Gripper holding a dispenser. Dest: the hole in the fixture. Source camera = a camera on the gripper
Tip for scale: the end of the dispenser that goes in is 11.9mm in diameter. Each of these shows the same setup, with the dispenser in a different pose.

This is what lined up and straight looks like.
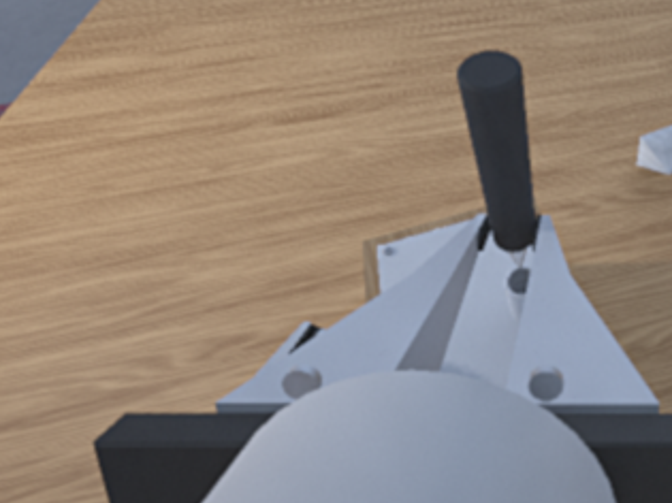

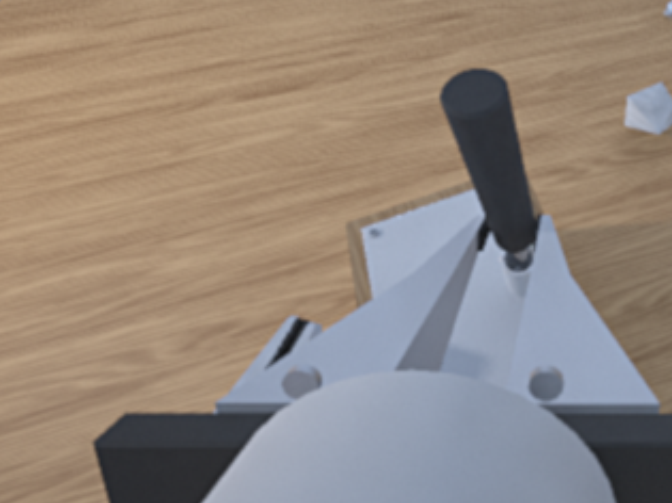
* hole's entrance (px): (519, 257)
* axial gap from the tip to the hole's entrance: 0.2 mm

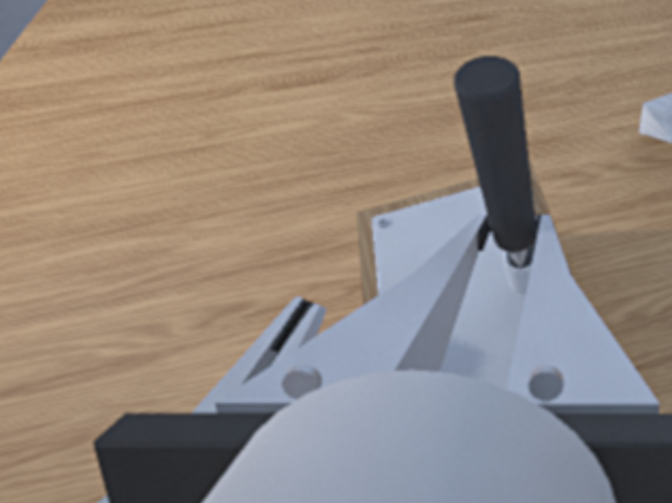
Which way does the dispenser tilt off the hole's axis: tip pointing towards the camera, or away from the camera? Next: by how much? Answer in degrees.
3 degrees towards
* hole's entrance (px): (520, 254)
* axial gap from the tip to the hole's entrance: 1.1 mm

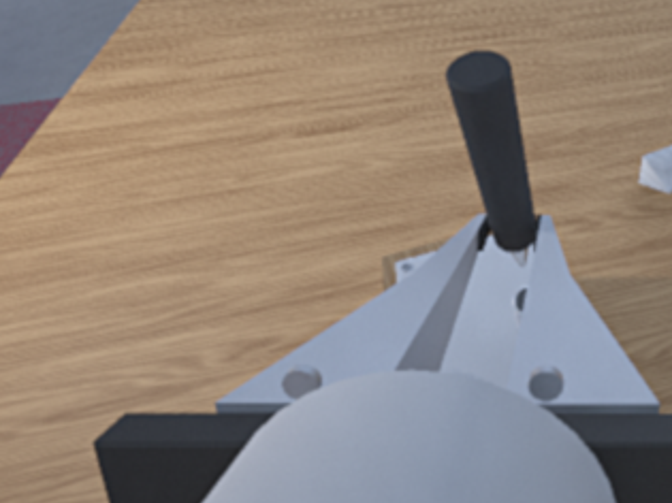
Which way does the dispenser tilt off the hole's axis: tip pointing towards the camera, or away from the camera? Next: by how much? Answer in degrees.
1 degree towards
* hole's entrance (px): (528, 300)
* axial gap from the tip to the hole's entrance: 38.8 mm

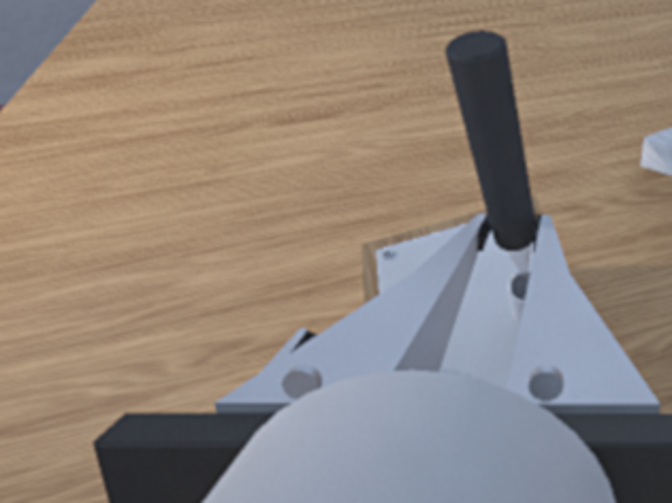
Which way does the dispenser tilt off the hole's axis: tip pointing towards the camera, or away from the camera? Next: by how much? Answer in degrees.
9 degrees towards
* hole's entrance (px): (525, 285)
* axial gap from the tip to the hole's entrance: 11.0 mm

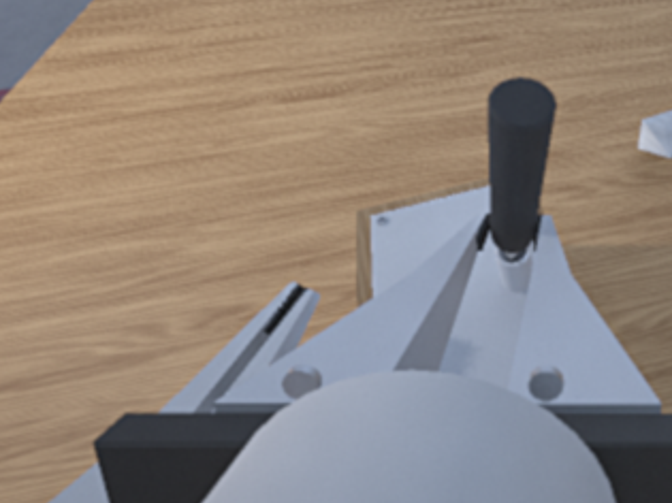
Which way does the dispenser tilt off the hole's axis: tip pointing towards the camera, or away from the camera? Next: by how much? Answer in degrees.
9 degrees away
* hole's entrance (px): (513, 249)
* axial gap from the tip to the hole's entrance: 2.6 mm

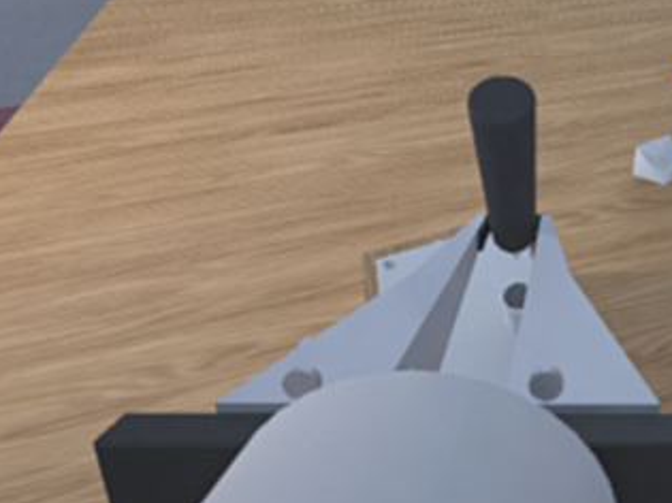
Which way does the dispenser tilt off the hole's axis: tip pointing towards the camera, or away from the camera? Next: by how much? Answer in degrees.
8 degrees away
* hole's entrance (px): (517, 295)
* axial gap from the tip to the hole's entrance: 24.1 mm

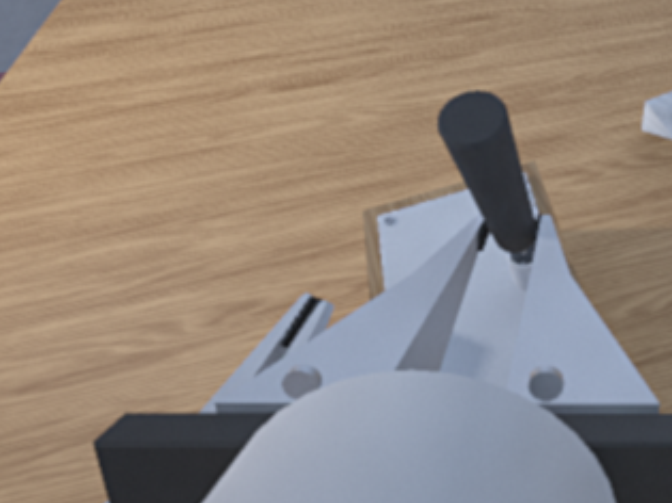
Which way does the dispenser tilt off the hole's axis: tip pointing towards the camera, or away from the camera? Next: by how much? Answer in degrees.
6 degrees away
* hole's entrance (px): (524, 251)
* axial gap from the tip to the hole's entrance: 2.7 mm
